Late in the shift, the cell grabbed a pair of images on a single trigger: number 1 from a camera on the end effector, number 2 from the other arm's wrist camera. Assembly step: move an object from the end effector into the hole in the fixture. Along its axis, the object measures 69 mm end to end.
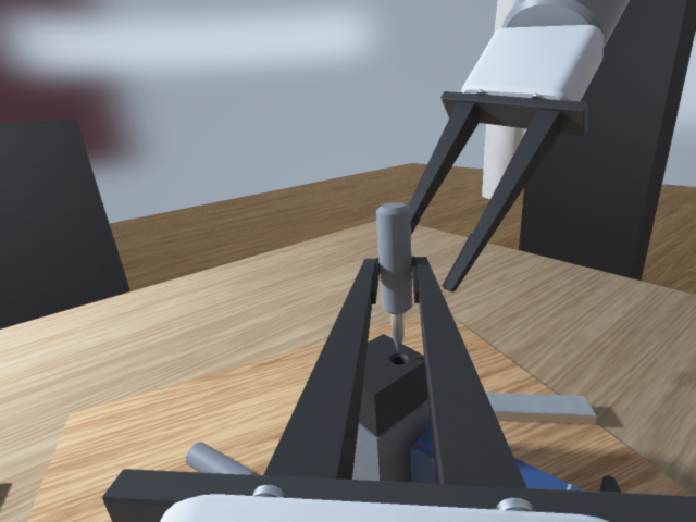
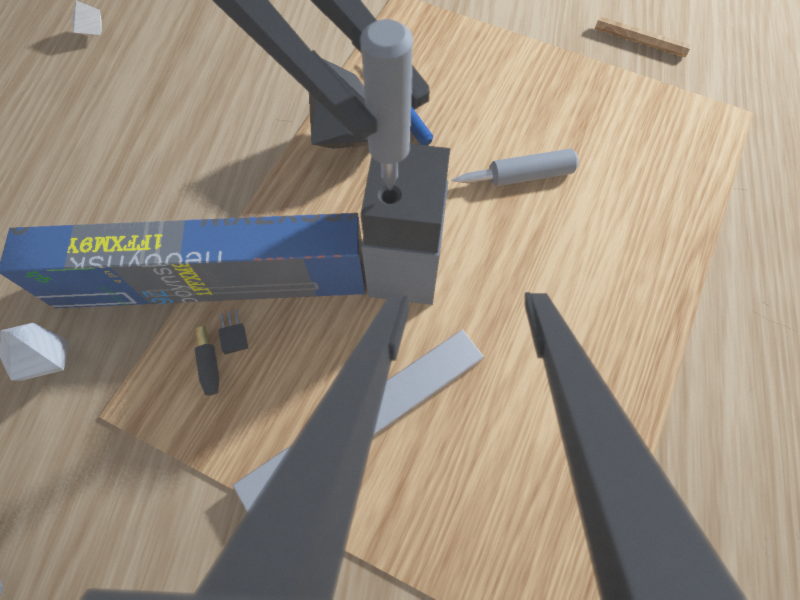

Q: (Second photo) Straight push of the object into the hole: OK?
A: Yes. It's lined up and straight, so slide it straight in.
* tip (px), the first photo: [398, 351]
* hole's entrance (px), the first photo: [398, 358]
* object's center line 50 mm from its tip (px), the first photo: [394, 250]
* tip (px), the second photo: [390, 189]
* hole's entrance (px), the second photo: [389, 194]
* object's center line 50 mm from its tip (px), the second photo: [387, 89]
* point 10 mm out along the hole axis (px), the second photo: [389, 179]
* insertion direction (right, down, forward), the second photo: [0.00, 0.39, 0.92]
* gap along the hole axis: 3.9 mm
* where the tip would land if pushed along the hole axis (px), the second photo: [390, 195]
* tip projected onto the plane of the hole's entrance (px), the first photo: [399, 358]
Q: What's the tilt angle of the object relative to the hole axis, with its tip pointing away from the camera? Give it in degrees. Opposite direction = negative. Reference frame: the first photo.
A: 0
